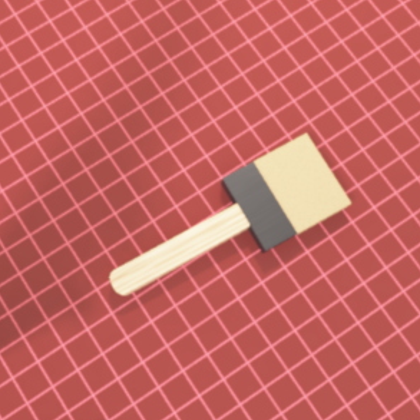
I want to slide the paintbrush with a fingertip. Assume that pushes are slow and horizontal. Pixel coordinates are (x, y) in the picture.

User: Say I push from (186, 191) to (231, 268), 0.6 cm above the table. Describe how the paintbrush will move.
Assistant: It slides, and turns counterclockwise by about 30° (seen from above).
